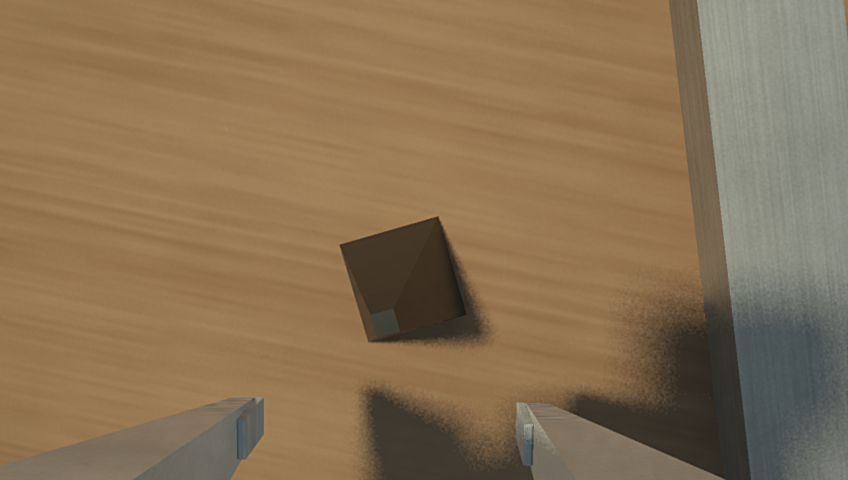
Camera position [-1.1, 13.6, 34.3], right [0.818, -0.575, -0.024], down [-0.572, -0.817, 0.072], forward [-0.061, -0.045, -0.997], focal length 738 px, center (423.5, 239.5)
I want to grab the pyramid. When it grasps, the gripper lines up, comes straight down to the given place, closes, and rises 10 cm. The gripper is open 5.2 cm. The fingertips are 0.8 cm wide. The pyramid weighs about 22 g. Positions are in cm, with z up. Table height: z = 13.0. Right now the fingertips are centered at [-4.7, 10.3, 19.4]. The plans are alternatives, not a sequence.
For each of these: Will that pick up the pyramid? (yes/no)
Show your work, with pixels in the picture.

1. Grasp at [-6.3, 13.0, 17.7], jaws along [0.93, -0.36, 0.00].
Open fingertips: [162, 365] and [379, 313]
Their height above the table: 4.7 cm
Way in: a finger hits the pyramid at [374, 313].
Answer: no

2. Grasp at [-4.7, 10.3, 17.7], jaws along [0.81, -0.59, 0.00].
Open fingertips: [282, 392] and [508, 397]
Their height above the table: 4.7 cm
Way in: clear.
Between the pads: nothing. They close 0.9 cm to the side of it.
Answer: no

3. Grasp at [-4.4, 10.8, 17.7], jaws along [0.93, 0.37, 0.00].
Open fingertips: [329, 461] and [453, 275]
Their height above the table: 4.7 cm
Way in: clear.
The fingers overlap it by 1.9 cm from their tips.
They only catch its edge, so the first finger pushes it aside.
Answer: no
